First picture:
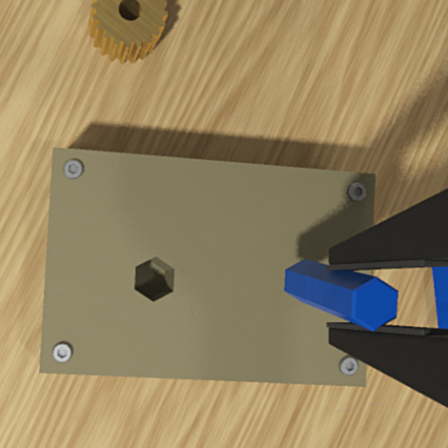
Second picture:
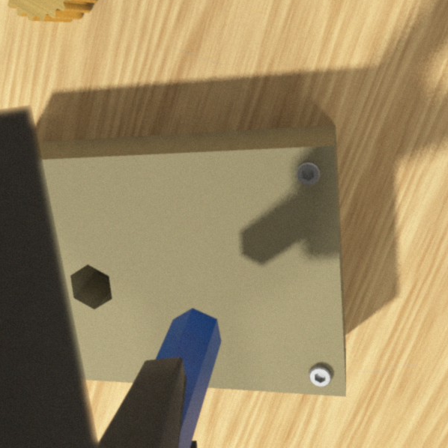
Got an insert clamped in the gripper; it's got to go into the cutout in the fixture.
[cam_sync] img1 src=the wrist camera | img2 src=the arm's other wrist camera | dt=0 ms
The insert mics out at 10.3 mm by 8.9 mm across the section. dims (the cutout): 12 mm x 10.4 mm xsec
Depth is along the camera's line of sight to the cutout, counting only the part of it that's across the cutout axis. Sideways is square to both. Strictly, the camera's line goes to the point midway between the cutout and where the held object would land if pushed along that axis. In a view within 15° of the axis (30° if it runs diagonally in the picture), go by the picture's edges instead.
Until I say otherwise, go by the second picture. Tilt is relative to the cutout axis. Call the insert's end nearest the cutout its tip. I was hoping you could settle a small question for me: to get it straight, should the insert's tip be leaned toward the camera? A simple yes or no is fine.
No
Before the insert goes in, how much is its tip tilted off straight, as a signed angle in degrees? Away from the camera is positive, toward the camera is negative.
-6°
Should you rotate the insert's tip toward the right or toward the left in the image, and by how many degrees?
Toward the right, 5°
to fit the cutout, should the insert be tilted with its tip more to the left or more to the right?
right
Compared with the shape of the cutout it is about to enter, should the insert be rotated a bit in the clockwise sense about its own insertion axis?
Yes
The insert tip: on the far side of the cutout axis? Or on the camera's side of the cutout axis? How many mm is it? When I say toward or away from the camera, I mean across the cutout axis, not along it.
Camera's side, 22 mm
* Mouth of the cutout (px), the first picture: x=154, y=279
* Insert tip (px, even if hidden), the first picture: x=301, y=280
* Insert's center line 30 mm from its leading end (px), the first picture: x=356, y=298
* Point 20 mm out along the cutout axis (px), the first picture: x=168, y=277
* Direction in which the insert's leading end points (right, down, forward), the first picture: [-0.12, -0.11, 0.99]
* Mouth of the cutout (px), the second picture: x=91, y=287
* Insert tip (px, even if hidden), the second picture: x=197, y=328
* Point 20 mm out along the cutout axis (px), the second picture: x=50, y=328
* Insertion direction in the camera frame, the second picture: [0.24, -0.22, 0.95]
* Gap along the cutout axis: 20 mm
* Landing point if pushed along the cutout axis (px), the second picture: x=219, y=284
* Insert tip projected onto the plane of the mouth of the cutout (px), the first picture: x=274, y=281
